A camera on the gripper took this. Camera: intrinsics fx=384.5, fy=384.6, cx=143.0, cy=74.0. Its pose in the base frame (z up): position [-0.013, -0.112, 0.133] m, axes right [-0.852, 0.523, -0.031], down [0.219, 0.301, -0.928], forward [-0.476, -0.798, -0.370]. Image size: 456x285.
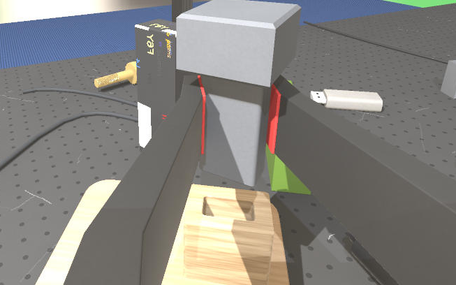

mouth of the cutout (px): (228,207)
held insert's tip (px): (230,170)
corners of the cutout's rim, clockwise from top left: (204,195), (253,200), (254,221), (202,214)
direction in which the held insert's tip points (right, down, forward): [0.03, 0.93, 0.37]
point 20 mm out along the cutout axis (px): (231,163)
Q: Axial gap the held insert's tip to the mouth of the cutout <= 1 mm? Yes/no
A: no
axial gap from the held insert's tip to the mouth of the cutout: 27 mm
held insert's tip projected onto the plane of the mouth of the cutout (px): (226,236)
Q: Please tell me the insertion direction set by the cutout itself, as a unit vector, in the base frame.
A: [0.00, 0.00, -1.00]
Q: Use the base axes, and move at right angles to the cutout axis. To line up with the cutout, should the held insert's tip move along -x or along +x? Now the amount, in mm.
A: 10 mm -x
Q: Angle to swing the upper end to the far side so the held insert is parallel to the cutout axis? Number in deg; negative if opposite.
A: 0
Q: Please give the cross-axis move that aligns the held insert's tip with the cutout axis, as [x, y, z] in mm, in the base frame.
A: [-10.5, -10.4, 0.0]
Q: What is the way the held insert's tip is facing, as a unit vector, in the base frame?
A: [0.00, 0.00, -1.00]
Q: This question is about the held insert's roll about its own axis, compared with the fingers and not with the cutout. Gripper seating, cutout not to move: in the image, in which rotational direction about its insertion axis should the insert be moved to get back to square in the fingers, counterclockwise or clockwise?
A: Counterclockwise
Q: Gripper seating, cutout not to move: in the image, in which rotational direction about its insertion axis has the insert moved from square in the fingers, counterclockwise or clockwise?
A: Clockwise
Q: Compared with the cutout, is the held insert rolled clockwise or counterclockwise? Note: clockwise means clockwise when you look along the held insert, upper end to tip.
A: clockwise
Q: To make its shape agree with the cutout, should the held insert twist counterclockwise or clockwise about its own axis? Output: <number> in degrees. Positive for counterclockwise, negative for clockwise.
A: 21
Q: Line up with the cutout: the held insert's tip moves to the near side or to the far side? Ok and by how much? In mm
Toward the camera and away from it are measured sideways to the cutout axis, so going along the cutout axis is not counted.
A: 15 mm to the far side
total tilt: 0°
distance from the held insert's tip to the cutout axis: 15 mm
